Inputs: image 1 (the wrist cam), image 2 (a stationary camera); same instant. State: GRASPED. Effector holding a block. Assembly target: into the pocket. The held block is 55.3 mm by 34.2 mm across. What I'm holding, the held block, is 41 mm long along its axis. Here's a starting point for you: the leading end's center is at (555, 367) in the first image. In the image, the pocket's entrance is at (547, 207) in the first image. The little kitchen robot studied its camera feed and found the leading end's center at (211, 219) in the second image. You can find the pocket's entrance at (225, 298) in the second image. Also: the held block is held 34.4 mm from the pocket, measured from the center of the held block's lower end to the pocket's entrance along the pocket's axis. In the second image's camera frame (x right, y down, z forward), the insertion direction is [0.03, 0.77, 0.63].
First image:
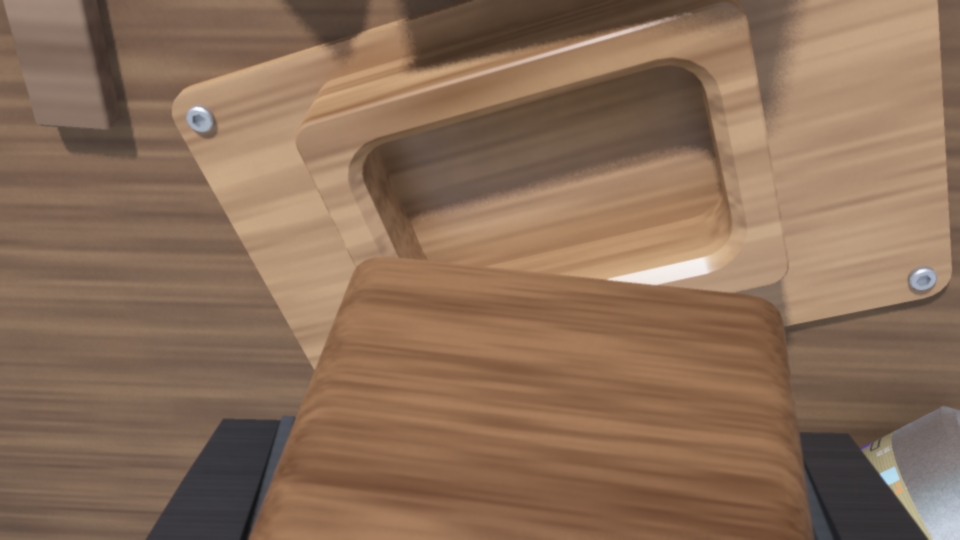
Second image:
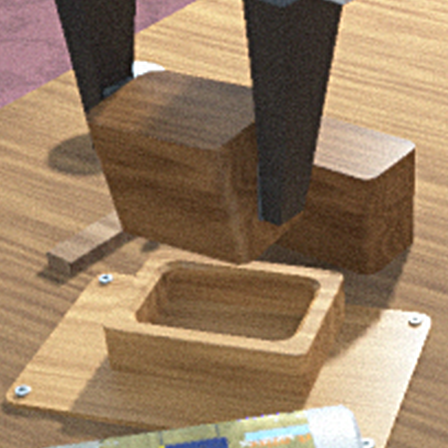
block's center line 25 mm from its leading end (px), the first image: (536, 525)
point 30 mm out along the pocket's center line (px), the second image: (217, 223)
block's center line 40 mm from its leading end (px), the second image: (181, 110)
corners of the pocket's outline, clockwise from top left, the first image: (347, 158), (700, 60), (740, 256), (425, 326)
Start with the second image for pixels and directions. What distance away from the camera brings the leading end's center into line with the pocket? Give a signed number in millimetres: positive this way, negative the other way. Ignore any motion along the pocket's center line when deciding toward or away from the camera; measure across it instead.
+4.9
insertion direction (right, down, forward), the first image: [0.08, -0.57, 0.82]
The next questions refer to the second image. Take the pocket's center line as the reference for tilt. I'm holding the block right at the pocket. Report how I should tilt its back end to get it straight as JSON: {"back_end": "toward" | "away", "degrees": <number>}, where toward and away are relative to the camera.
{"back_end": "away", "degrees": 2}
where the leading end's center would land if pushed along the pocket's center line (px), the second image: (220, 307)
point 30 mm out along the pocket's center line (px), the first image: (544, 318)
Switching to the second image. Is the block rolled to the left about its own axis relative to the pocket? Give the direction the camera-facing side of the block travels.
yes
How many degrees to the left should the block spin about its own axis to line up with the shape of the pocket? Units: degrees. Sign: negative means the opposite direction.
-20
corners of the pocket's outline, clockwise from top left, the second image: (167, 261), (319, 280), (289, 340), (128, 317)
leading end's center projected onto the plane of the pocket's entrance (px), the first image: (556, 233)
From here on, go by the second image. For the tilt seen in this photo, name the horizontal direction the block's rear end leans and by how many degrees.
Left, 8°
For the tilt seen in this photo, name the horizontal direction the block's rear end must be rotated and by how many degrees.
Right, 8°
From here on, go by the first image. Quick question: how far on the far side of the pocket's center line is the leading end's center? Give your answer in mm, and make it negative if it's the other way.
+5.0
